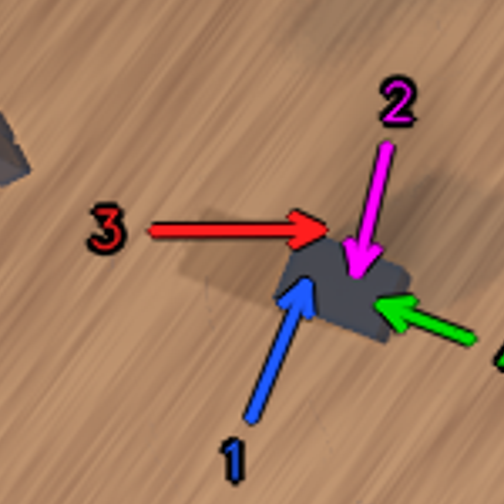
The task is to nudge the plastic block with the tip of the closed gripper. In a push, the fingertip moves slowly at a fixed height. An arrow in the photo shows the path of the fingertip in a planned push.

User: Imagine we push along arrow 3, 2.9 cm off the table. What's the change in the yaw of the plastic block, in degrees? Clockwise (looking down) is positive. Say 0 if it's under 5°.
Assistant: 33
